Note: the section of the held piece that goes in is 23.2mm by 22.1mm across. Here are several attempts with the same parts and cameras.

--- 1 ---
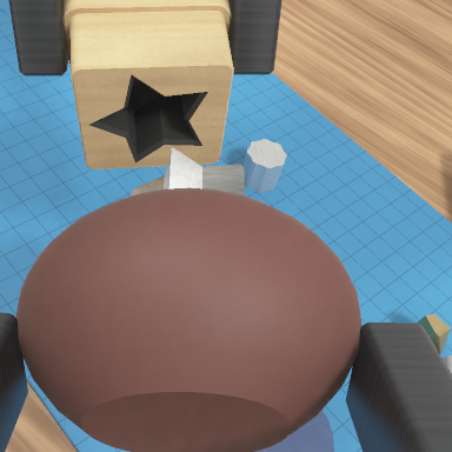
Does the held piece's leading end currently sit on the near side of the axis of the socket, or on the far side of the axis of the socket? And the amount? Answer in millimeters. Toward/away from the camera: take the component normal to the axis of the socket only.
3.1 mm to the near side
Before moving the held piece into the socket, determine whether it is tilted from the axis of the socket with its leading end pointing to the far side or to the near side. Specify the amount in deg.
7° to the far side
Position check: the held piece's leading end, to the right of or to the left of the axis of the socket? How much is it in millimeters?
6.6 mm right

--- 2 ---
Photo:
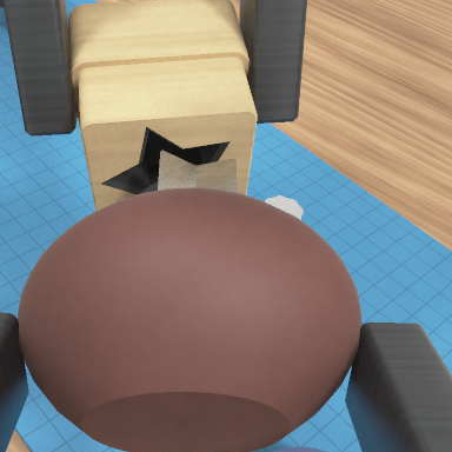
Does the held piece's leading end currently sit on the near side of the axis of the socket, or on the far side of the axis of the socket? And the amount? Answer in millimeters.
0.5 mm to the far side
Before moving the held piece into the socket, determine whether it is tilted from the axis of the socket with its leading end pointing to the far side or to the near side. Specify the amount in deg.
1° to the far side
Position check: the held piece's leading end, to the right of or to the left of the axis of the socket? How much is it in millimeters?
3.7 mm right

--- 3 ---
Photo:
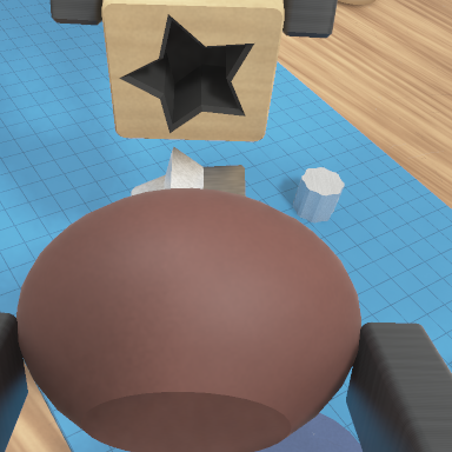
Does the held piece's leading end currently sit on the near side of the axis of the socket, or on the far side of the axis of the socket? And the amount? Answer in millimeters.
12.7 mm to the far side
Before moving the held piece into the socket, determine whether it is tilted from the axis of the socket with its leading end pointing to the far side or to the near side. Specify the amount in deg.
0°
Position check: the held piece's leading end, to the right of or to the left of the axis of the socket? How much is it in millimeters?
0.8 mm right

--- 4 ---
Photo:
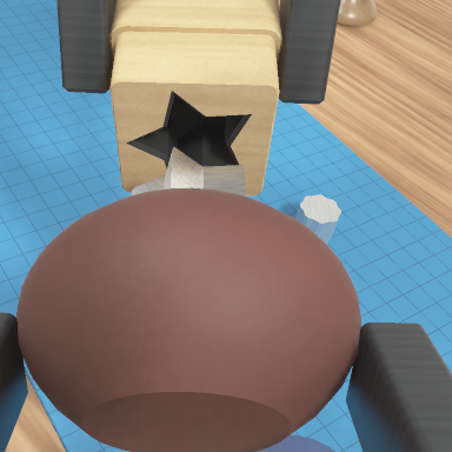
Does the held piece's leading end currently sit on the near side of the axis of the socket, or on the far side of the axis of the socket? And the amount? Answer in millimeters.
0.0 mm
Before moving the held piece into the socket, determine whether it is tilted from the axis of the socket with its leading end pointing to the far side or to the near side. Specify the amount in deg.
0°
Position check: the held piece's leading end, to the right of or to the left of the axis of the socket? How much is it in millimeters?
0.0 mm

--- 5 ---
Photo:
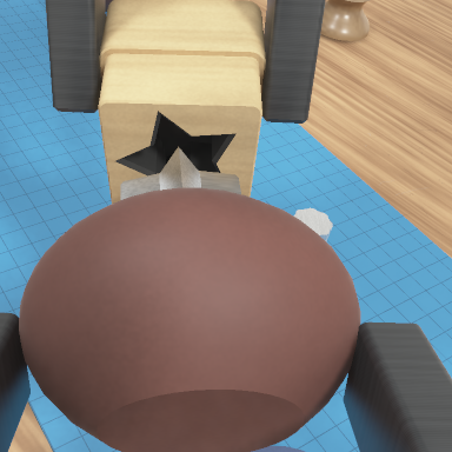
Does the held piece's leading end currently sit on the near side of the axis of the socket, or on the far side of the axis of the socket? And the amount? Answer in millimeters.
3.7 mm to the near side
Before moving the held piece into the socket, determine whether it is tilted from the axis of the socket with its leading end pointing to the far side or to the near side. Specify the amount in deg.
0°
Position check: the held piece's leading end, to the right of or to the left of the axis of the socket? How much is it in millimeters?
0.2 mm right

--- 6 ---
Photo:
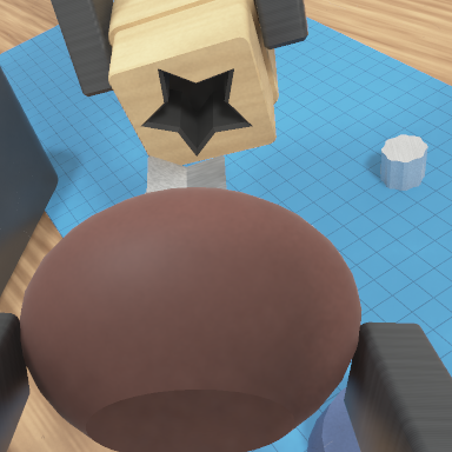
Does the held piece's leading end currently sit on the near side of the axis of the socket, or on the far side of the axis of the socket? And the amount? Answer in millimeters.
4.9 mm to the near side
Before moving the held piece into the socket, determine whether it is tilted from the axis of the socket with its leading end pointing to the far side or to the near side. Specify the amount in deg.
1° to the far side
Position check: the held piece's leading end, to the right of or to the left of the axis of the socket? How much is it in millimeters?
1.7 mm left

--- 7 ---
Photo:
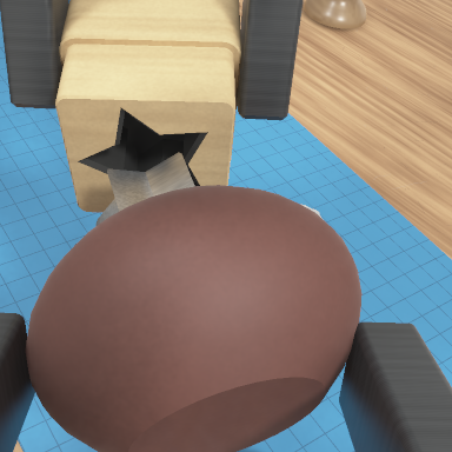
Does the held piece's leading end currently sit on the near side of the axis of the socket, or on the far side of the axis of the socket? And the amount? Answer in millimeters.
2.8 mm to the far side
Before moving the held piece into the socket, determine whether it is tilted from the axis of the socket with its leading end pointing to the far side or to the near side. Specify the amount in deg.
2° to the far side
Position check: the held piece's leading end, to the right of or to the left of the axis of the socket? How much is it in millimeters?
0.4 mm right

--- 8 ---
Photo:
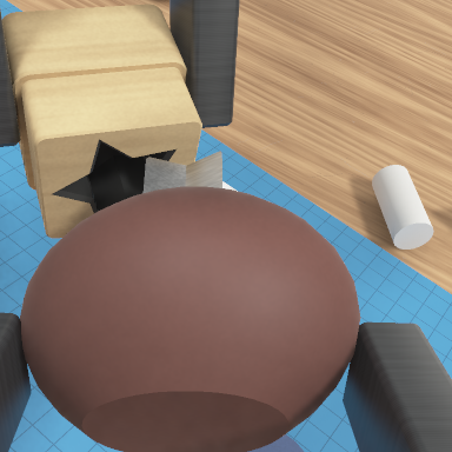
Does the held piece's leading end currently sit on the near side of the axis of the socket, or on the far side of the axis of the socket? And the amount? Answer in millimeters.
1.7 mm to the near side
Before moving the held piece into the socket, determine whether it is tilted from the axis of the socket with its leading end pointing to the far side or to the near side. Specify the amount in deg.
8° to the far side
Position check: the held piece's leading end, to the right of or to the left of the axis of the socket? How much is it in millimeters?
13.6 mm right
